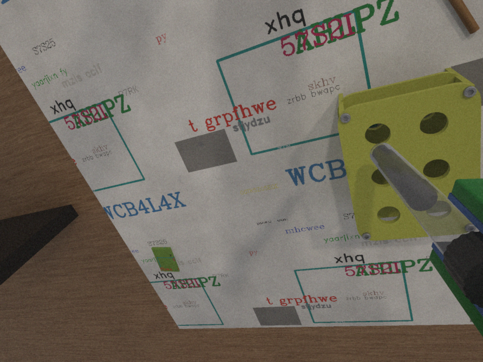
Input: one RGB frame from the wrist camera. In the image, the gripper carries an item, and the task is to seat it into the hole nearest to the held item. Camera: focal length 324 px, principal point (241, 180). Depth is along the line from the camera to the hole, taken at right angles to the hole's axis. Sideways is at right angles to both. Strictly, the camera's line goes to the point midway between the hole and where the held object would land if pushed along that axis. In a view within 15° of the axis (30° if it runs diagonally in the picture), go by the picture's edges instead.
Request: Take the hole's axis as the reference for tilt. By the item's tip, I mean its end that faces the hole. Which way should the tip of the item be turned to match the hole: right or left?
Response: Right

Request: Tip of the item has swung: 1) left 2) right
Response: 1

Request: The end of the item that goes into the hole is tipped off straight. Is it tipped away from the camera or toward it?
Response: away

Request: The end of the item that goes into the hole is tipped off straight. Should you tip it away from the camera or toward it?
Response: toward
